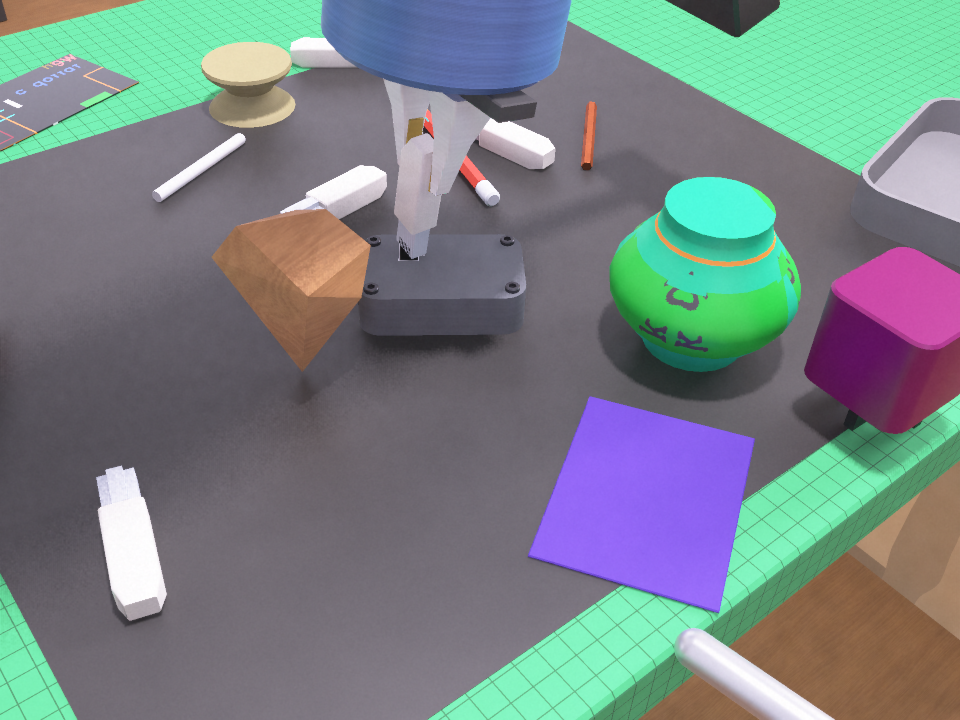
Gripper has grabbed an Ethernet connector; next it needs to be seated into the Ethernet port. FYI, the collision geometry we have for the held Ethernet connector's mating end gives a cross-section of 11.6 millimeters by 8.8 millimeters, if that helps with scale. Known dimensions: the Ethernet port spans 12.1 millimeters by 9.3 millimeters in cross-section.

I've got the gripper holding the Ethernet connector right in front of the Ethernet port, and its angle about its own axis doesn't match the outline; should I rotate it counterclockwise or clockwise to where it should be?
Rotate it 33° clockwise.
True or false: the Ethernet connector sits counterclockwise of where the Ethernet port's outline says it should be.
True.
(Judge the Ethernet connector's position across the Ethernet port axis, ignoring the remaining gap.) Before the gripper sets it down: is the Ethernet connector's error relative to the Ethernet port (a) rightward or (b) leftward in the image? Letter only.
a
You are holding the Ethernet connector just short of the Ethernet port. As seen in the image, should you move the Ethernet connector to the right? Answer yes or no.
No
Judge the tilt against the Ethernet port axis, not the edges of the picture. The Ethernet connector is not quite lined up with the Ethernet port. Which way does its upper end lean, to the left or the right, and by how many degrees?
To the right, 6°
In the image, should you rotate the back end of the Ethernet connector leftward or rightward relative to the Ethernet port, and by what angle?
Leftward, 6°
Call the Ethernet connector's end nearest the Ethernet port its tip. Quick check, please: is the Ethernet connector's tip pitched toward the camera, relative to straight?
No
